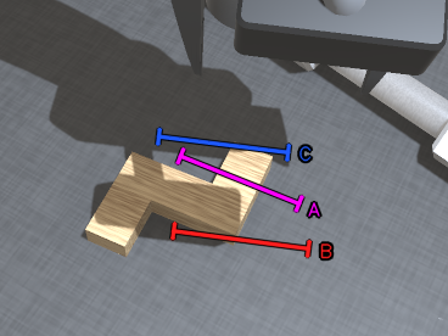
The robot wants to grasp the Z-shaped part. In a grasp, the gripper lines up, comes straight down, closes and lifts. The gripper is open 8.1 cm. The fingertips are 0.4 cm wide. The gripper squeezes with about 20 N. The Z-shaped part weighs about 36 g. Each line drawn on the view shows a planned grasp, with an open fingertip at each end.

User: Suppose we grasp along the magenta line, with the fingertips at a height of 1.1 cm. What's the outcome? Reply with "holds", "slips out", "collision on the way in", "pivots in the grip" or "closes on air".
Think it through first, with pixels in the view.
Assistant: Open fingertips: (180, 156) and (299, 203)
Way in: clear.
The fingers overlap it by 0.4 cm from their tips.
Width at the pads: 2.5 cm
Once gripped, the pads press on it head-on.
Weight: about 36 g
Center of mass: (181, 197), 3.7 cm horizontally from the middle of where it's gripped
The pads can hold that.
Answer: holds
